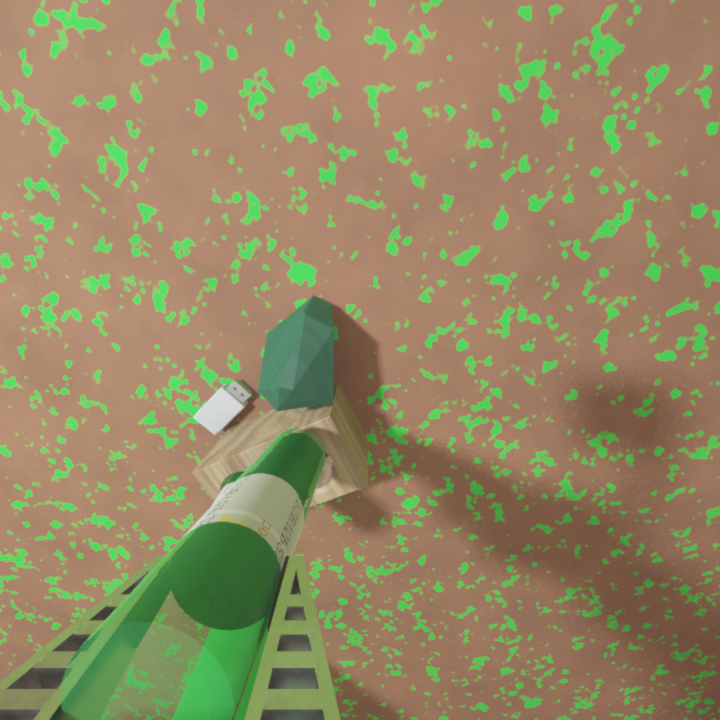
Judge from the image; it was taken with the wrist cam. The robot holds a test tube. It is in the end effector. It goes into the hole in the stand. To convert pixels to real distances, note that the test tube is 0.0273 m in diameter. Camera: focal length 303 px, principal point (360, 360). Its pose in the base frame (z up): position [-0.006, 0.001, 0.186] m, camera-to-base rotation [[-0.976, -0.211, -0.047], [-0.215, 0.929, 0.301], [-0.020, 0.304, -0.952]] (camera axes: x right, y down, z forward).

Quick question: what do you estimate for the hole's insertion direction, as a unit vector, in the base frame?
[0.00, 0.00, -1.00]

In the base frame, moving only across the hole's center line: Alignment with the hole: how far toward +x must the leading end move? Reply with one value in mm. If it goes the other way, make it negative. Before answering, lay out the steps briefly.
Move to the right ≈ 7.9 mm, along [-1.00, 0.09, 0.00]
Move further from the camera ≈ 17.1 mm, along [0.09, 1.00, 0.00]
x: 7.9 × -1.0 + 17.1 × 0.09 = -6.4 mm
Final answer: -6.4

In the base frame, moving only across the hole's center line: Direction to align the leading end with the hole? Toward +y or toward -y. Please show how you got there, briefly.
Move to the right ≈ 7.9 mm, along [-1.00, 0.09, 0.00]
Move further from the camera ≈ 17.1 mm, along [0.09, 1.00, 0.00]
y: 7.9 × 0.09 + 17.1 × 1.0 = 17.8 mm
Final answer: +y

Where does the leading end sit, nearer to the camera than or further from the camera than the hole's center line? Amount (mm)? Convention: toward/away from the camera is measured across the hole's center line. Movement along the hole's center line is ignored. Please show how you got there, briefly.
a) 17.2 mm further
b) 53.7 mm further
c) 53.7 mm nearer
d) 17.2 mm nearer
Leading end at (298, 454), hole at (309, 471)
Gap along the axis ≈ 12.0 mm
Pushed straight in, it lands at (303, 441)
Its miss has a component of 27.2 px nearer to the camera
Scale that way ≈ 1.58 px/mm
Offset = 27.2 / 1.58 = 17.2 mm
Final answer: d

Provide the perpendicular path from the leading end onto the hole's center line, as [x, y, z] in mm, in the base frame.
[-6.2, 17.8, 0.0]

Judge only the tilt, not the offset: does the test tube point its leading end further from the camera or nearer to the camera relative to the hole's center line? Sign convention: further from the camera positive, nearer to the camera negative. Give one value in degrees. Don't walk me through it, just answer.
13

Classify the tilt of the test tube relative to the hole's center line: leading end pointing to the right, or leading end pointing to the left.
right

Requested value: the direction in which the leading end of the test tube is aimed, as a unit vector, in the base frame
[-0.06, 0.23, -0.97]
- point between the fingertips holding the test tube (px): (231, 565)
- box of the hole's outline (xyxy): [283, 449, 334, 492]
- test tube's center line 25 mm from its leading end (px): (284, 478)
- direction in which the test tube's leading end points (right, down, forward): [0.03, -0.07, 1.00]
